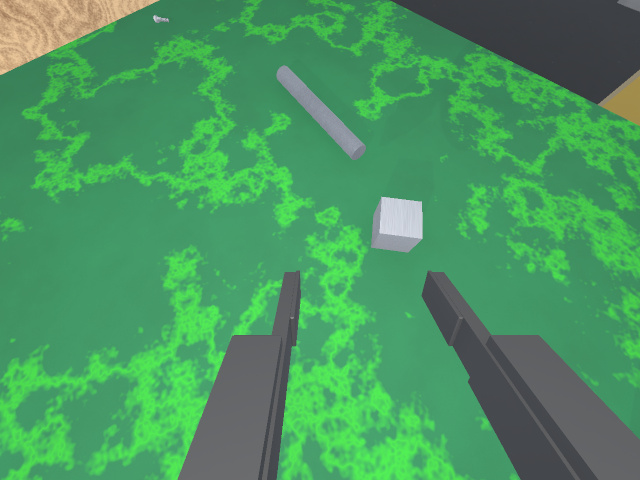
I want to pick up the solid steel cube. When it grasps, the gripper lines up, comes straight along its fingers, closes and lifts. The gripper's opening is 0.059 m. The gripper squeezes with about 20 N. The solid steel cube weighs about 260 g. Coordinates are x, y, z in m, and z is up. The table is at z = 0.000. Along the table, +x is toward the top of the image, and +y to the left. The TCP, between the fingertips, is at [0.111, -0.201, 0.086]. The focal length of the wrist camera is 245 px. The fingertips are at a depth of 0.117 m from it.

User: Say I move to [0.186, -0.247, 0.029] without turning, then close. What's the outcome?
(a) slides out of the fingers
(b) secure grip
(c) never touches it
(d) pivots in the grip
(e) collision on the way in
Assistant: b

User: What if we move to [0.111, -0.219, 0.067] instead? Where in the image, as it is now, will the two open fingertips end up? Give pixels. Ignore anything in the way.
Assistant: [336, 290] and [443, 290]

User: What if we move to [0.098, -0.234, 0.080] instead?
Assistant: [369, 312] and [492, 312]

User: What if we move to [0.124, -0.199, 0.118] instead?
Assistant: [291, 229] and [448, 230]

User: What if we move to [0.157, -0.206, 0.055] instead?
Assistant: [314, 223] and [402, 223]

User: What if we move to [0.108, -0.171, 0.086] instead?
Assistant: [237, 288] and [362, 288]

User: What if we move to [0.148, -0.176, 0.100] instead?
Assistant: [248, 199] and [371, 200]

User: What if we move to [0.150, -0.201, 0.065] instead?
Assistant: [304, 226] and [400, 226]

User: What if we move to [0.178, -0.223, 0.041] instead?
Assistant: [337, 205] and [416, 206]
